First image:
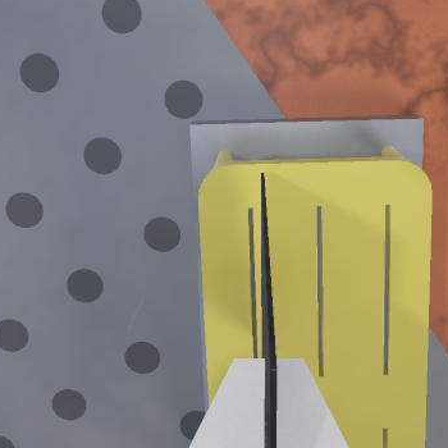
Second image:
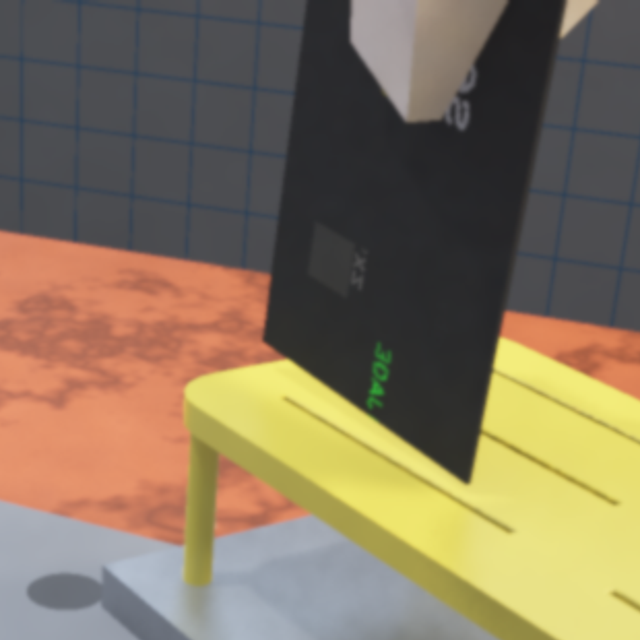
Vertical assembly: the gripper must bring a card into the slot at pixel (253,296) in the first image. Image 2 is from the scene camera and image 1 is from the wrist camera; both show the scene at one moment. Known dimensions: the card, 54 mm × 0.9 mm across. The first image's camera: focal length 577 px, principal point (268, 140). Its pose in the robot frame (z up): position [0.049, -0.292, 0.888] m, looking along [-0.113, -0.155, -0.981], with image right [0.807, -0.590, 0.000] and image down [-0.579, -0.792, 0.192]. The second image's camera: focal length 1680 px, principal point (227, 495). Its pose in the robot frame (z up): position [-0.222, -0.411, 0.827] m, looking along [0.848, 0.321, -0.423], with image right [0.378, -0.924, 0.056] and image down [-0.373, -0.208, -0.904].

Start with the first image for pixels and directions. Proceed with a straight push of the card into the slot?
No. Swing the card's tail end 3 degrees to the near side, pivoting on its tip. Move the card 2 mm left and 12 mm to the far side. Then slide it straight in.
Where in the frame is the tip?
(262, 261)
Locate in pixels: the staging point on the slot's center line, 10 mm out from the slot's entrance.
(252, 312)
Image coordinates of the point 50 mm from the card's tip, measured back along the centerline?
(267, 372)
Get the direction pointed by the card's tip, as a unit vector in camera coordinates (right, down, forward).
[-0.03, -0.25, 0.97]
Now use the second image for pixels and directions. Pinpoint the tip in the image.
(358, 408)
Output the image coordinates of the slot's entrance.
(388, 458)
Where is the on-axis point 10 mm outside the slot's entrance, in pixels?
(395, 395)
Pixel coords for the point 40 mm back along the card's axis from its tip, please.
(399, 153)
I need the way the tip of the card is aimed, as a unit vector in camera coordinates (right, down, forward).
[-0.11, 0.88, 0.45]
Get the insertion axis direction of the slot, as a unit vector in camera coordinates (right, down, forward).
[-0.06, 0.90, 0.42]
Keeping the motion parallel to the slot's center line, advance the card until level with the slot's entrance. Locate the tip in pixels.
(356, 426)
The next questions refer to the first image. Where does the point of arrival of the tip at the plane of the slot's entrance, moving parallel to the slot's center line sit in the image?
(262, 257)
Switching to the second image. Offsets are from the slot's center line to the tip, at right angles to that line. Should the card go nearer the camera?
Yes
